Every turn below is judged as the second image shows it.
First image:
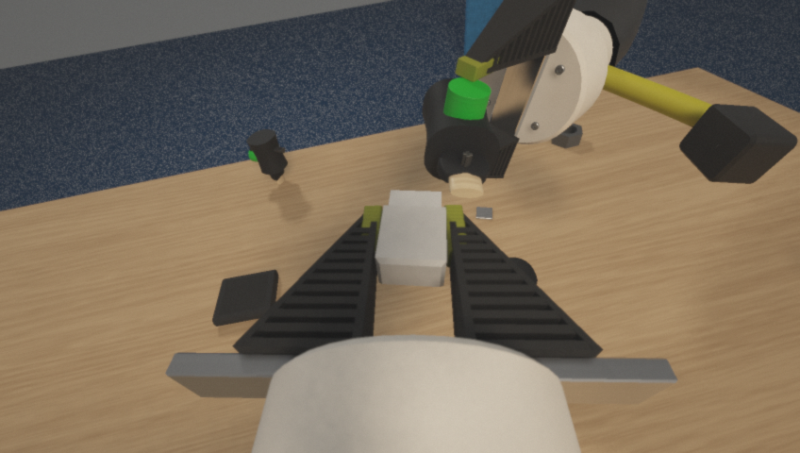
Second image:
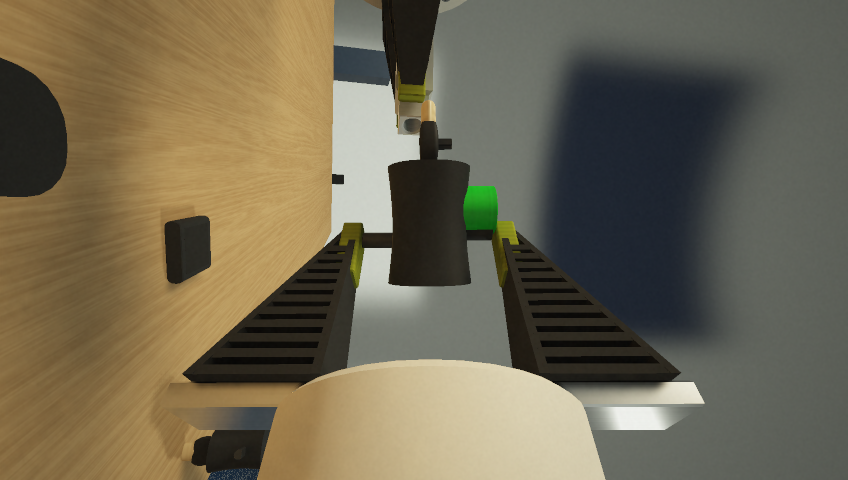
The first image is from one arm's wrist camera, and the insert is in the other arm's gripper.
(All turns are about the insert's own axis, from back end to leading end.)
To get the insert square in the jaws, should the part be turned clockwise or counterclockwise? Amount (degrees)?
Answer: 0°

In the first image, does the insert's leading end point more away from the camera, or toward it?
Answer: Toward
